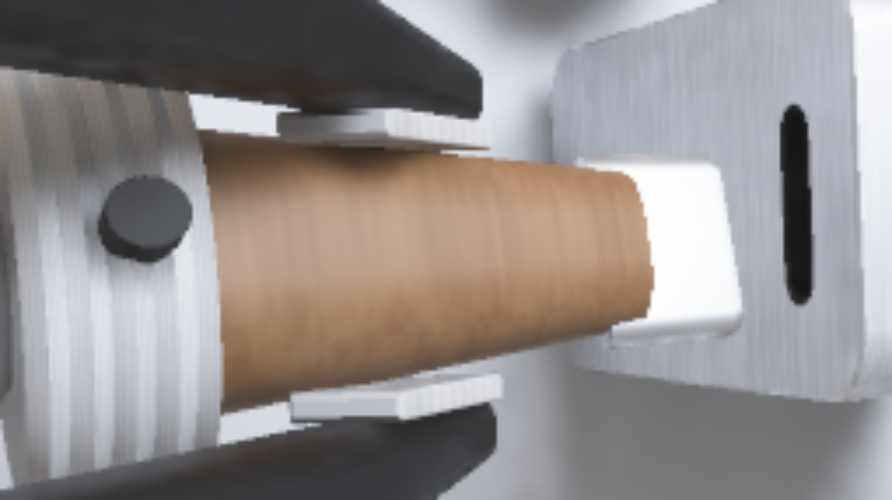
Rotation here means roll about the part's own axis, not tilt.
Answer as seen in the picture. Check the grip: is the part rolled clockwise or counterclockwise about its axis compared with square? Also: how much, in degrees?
14° counterclockwise
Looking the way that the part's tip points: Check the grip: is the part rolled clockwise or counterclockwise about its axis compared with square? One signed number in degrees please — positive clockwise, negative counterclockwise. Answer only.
-14
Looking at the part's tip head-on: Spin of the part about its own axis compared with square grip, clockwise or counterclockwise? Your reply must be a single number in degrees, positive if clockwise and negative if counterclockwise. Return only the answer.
14
